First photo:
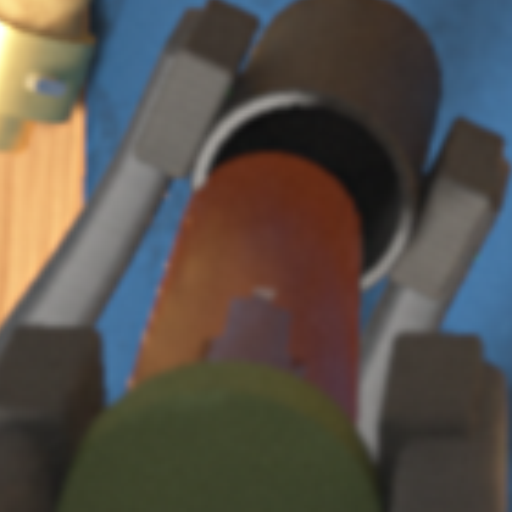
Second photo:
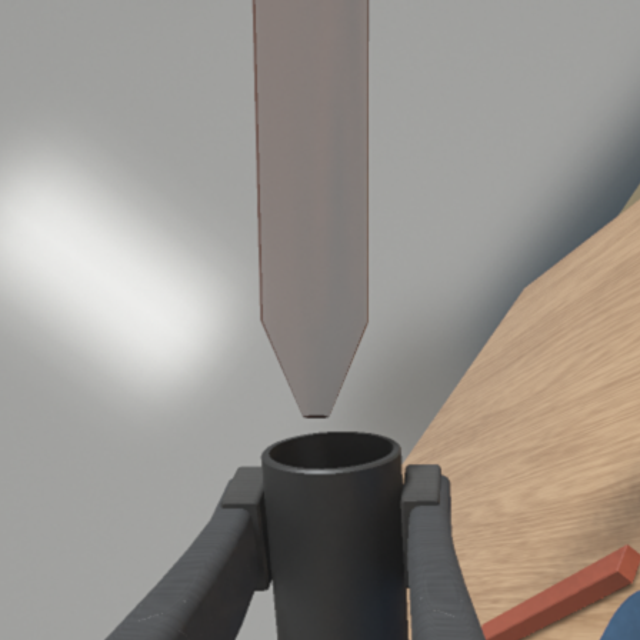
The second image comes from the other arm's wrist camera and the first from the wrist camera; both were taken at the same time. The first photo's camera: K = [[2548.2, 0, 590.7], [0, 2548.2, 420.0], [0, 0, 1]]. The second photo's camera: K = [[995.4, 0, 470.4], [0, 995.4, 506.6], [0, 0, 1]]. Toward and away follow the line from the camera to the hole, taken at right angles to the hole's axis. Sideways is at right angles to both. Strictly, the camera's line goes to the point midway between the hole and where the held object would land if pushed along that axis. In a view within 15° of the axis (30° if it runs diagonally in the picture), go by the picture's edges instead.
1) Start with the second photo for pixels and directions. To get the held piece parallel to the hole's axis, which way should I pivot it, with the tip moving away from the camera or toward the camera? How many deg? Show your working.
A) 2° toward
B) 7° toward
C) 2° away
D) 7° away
If it were straight, the held piece would be seen about 75° from end-on
It's seen about 82° from end-on
Its rear end leans 82 - 75 = 7° away from the camera, so its tip points toward the camera
Answer: D
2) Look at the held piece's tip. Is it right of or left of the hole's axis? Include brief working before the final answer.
Tip at (316, 416), hole at (331, 449)
Gap along the axis ≈ 6.4 mm
Pushed straight in, it lands at (318, 449)
Its miss has a component of 13.4 px left
Scale that way ≈ 5.43 px/mm
Offset = 13.4 / 5.43 = 2.5 mm
Answer: Left
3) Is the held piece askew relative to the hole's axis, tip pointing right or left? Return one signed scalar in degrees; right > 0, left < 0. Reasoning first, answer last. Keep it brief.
Tip at (316, 416)
50 mm back along its center line: (312, 128)
If it were straight, that would be at (295, 125)
The difference has a component of 16.6 px right
At about 5.97 px/mm, that's 16.6 / 5.97 = 2.8 mm
Its rear end leans asin(2.8 / 50) = 3° that way, so its tip points left
Answer: -3
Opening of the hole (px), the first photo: (302, 200)
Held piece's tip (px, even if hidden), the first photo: (276, 208)
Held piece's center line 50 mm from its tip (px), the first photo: (257, 323)
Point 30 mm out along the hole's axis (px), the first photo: (271, 287)
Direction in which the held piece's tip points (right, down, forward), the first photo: [-0.08, -0.30, 0.95]
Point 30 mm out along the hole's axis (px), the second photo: (321, 286)
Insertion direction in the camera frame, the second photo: [0.01, 0.94, 0.35]
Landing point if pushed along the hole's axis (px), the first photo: (283, 191)
